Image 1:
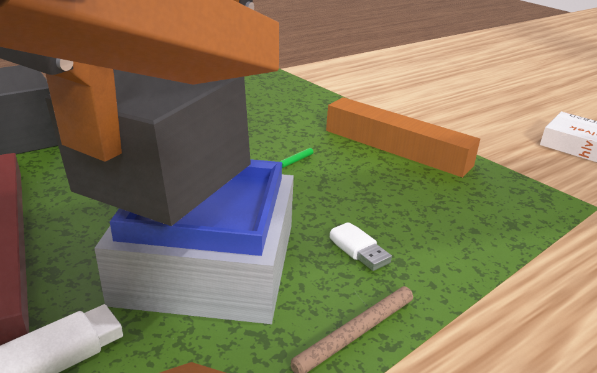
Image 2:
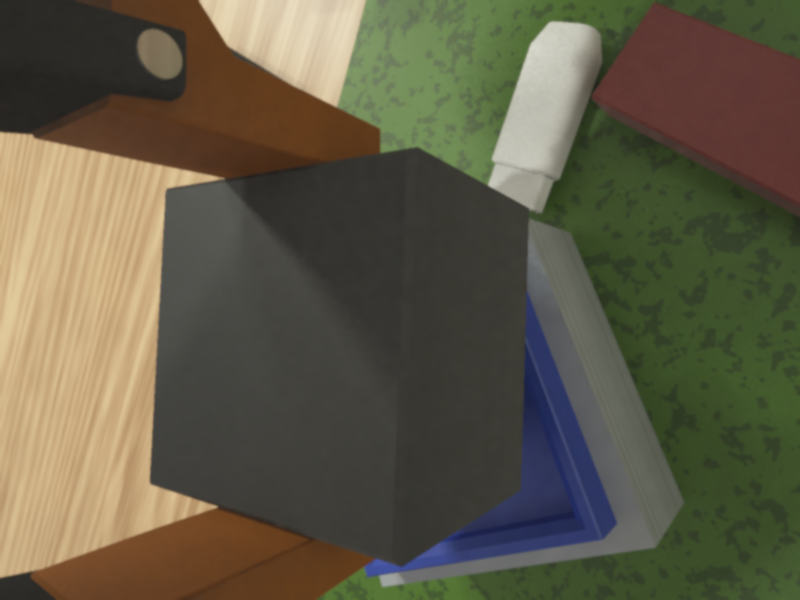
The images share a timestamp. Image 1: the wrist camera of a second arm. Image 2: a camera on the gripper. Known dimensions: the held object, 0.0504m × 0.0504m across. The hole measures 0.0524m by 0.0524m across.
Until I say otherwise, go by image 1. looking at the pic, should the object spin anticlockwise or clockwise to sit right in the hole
anticlockwise
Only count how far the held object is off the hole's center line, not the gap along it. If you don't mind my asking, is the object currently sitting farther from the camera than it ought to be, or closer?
closer
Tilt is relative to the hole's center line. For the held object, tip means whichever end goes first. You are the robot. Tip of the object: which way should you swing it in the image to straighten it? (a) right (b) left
b
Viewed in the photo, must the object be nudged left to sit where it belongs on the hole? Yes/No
No
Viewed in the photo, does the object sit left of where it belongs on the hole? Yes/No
Yes
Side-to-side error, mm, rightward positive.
-16.2 mm
